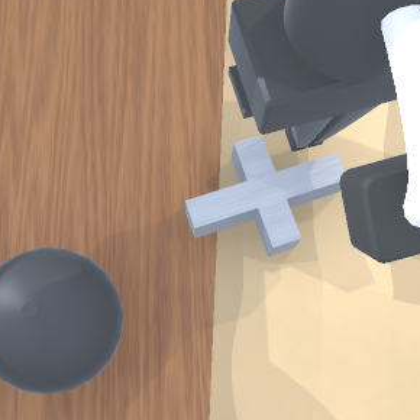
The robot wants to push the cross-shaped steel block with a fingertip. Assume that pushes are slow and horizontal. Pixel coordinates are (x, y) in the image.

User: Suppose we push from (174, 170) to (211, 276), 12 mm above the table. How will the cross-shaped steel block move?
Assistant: It slides, and turns counterclockwise by about 45° (seen from above).

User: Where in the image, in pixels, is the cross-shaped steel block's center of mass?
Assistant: (264, 196)
